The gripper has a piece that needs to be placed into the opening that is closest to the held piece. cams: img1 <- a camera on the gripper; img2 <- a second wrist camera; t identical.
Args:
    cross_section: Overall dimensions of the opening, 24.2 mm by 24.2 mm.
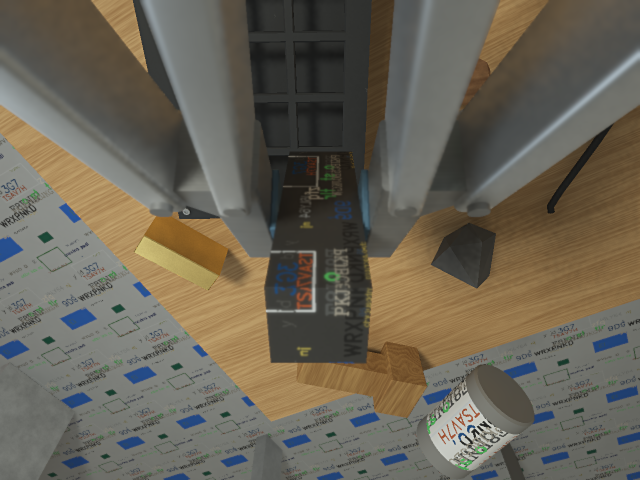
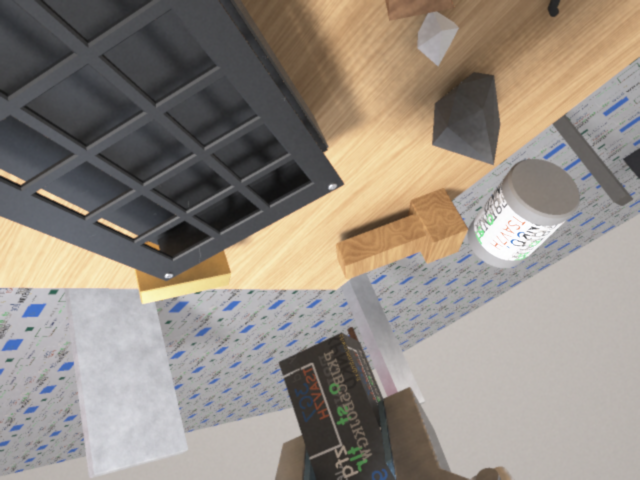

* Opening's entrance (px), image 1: [320, 125]
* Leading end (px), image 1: [320, 180]
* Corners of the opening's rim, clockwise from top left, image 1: [297, 103], [343, 102], [342, 147], [298, 147]
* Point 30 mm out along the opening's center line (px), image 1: [320, 145]
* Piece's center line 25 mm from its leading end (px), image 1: [320, 214]
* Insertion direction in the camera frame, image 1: [0.00, -0.54, 0.84]
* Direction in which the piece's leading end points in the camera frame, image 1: [0.01, -0.54, 0.84]
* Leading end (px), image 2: [321, 351]
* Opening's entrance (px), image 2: [252, 154]
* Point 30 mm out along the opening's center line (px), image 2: [274, 213]
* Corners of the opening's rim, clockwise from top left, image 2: [212, 155], [264, 124], [289, 154], [241, 181]
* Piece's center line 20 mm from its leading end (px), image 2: [344, 414]
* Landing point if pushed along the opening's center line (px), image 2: [242, 144]
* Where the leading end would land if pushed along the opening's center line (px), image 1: [320, 110]
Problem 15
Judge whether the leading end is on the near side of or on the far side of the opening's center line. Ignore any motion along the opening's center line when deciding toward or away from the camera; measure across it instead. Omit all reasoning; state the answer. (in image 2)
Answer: Near side
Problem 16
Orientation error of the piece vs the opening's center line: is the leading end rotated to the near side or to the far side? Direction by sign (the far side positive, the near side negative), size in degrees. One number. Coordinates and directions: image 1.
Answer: 0
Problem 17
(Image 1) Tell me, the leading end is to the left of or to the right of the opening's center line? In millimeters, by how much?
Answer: Right, 0.1 mm
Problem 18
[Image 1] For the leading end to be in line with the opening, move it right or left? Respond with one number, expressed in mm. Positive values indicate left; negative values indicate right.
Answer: 0.1
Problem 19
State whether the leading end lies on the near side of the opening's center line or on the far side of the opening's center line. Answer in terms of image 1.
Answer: Near side
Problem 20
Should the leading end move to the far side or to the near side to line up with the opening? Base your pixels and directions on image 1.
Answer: Far side
